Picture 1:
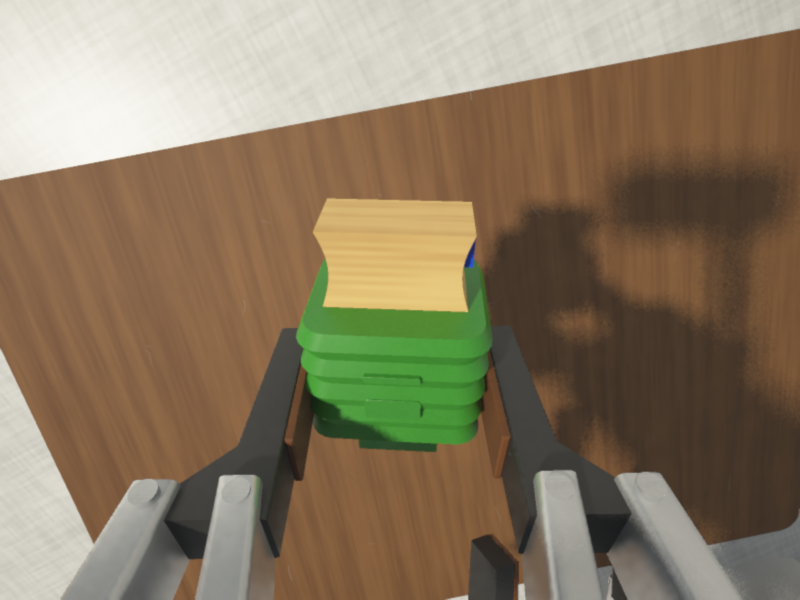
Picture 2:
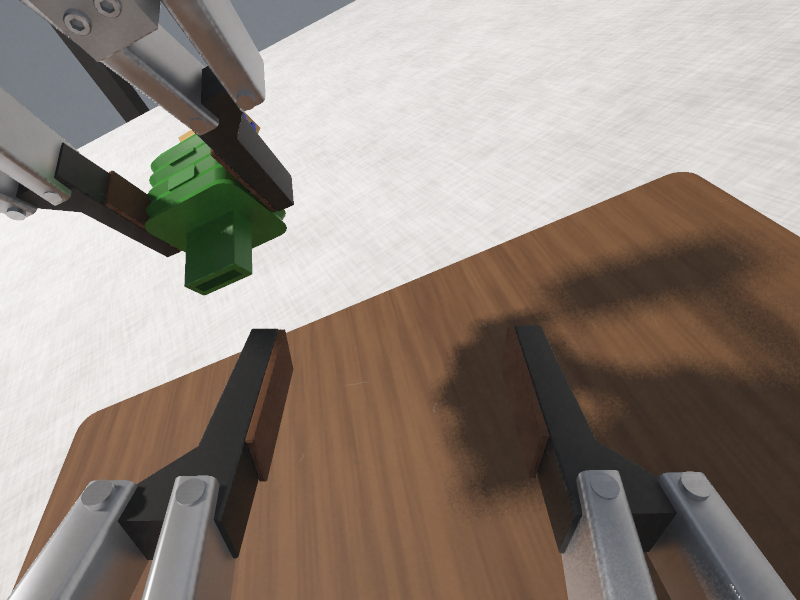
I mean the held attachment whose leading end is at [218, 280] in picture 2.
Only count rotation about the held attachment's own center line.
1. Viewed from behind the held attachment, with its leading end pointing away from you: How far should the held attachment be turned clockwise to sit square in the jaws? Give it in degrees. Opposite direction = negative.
-4.3

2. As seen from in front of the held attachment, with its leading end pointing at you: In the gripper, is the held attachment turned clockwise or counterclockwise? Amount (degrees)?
Counterclockwise, 4.3°

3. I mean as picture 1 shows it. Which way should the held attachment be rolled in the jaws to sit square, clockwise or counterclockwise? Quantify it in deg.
Counterclockwise, 4.3°

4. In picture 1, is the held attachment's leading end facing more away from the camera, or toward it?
Away

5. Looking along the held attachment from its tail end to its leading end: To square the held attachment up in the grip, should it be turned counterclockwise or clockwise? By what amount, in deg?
Counterclockwise, 4.3°
